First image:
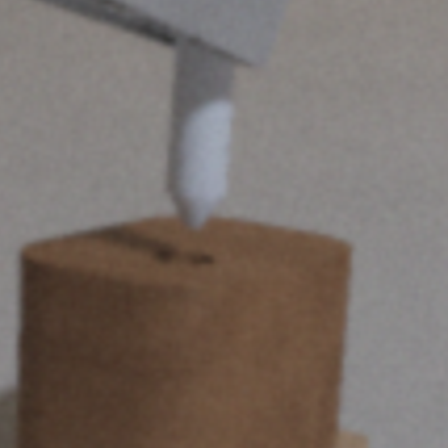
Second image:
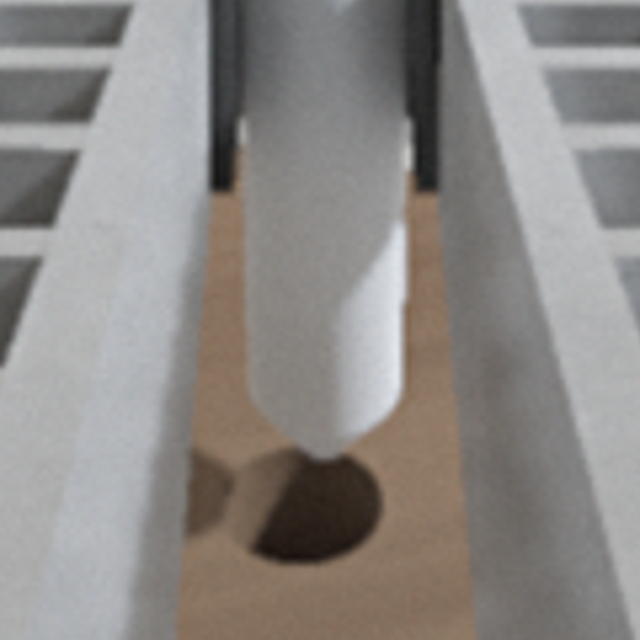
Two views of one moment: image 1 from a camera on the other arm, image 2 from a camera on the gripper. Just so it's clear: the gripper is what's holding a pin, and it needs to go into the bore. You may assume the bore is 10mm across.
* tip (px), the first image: [192, 226]
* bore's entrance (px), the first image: [182, 257]
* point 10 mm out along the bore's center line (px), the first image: [186, 192]
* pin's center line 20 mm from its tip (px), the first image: [202, 93]
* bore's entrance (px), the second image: [302, 504]
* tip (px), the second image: [323, 444]
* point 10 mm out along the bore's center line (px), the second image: [295, 391]
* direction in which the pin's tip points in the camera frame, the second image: [0.00, 0.82, 0.58]
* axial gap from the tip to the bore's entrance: 5.1 mm
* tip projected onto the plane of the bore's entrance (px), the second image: [326, 501]
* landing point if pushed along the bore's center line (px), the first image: [190, 259]
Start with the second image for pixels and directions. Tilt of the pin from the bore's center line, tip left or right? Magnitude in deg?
left, 2°
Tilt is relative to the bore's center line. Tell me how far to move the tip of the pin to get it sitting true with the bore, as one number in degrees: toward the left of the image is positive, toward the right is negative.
-2°
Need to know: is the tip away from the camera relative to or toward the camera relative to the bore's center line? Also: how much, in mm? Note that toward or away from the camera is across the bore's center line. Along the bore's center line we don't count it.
away, 0.2 mm
